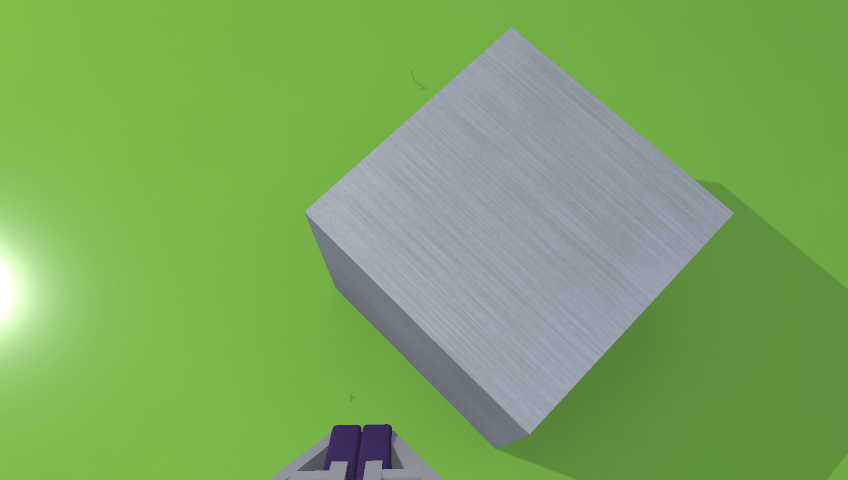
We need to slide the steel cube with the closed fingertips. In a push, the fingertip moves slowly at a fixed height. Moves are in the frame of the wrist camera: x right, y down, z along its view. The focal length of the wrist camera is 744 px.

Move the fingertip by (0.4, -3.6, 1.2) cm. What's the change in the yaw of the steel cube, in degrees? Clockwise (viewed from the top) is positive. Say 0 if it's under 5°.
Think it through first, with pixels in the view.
The push goes from (363, 459) to (388, 267).
In the view, it goes mostly up.
The center of mass is at (502, 256). Projected to the push's height, it's at (509, 238).
The push's line passes left of the center of mass.
Pushing up, left of the center of mass, turns it clockwise.
Answer: 16
